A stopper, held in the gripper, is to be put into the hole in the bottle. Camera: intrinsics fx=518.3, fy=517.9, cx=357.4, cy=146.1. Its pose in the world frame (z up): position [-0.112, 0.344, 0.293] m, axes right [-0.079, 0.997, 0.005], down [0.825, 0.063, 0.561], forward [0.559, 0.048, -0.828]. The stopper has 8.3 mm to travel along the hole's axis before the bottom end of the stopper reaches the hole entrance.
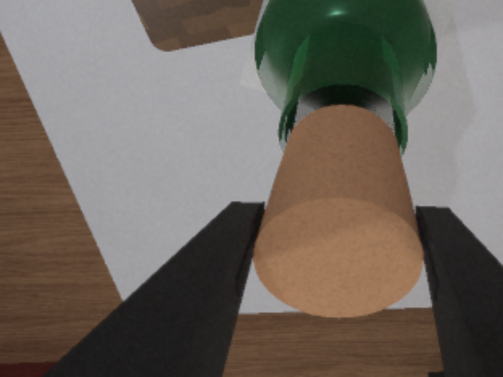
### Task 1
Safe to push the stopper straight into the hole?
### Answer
Yes. It's lined up and straight, so push it straight in.

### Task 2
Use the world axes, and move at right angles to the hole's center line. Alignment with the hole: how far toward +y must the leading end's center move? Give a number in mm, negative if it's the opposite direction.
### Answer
0.0

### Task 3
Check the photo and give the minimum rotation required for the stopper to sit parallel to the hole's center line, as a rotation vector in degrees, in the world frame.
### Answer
[0, 0, 0]

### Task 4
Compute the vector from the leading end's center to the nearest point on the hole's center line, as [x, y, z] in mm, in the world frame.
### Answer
[0.0, 0.0, 0.0]

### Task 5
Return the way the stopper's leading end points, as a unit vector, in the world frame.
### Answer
[0.00, 0.00, -1.00]
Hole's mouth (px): (343, 136)
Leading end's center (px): (342, 153)
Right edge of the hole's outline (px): (402, 138)
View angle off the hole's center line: 33°
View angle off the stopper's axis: 35°
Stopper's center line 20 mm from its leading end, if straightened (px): (341, 200)
